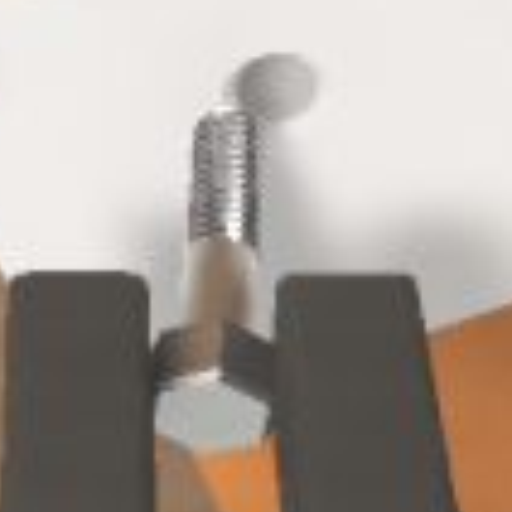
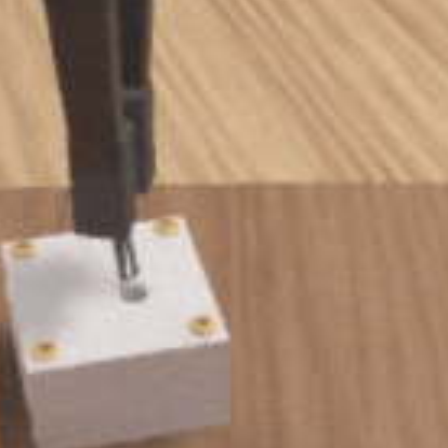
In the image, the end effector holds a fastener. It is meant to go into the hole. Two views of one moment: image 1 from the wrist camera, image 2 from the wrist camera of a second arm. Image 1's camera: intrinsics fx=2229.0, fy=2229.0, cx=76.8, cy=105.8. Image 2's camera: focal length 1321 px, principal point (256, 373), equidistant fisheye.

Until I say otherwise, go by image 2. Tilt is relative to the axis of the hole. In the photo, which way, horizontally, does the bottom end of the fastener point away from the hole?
Right
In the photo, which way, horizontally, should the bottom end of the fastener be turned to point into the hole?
Left
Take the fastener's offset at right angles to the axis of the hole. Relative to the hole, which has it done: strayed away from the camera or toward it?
away
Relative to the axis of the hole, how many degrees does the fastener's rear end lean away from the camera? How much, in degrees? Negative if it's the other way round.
8
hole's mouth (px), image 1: (277, 96)
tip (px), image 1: (228, 130)
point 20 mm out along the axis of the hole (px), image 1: (296, 258)
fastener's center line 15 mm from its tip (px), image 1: (219, 270)
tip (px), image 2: (129, 275)
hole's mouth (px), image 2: (133, 292)
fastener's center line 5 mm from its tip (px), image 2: (126, 259)
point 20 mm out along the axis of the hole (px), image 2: (130, 231)
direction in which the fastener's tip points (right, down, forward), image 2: [0.11, 0.80, 0.59]
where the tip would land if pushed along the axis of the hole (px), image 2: (129, 281)
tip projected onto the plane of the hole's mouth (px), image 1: (227, 115)
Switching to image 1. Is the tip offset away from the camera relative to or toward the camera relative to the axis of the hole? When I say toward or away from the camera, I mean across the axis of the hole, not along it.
away
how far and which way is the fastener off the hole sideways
4.3 mm left
